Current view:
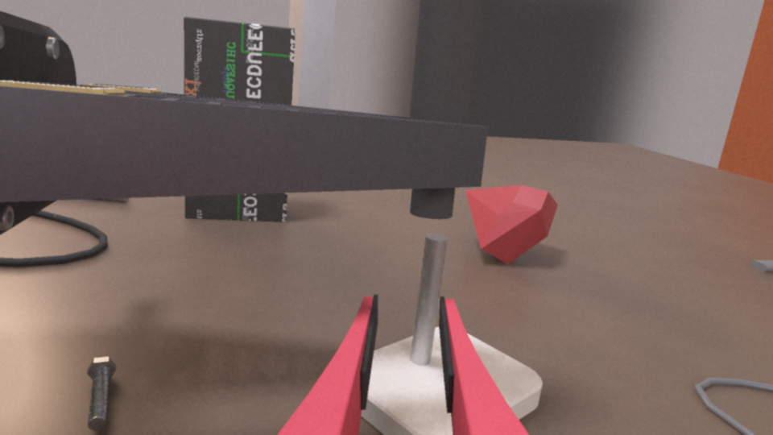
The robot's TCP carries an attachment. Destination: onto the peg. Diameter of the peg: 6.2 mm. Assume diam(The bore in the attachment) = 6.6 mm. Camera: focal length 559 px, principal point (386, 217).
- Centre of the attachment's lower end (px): (430, 214)
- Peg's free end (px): (436, 236)
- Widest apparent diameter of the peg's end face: 22 px
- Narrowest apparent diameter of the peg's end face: 7 px
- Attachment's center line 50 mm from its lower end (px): (450, 20)
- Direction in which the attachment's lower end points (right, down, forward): [-0.08, 0.98, 0.20]
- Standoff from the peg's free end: 7.1 mm
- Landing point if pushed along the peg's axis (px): (427, 239)

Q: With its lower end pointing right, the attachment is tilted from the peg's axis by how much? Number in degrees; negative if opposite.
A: 2

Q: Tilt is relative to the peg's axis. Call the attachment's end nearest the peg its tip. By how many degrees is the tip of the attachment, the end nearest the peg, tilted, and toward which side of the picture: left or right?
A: 2° to the right

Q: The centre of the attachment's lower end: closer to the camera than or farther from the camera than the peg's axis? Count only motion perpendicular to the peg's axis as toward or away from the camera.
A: Closer

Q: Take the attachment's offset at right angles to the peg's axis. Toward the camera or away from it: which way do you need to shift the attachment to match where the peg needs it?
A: Away

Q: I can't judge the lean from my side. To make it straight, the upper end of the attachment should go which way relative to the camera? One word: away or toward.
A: toward

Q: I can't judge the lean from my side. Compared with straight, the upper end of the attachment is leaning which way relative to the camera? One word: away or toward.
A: away

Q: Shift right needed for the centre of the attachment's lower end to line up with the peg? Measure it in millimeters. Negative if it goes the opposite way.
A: 2.3

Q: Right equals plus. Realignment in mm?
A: 2.3 mm
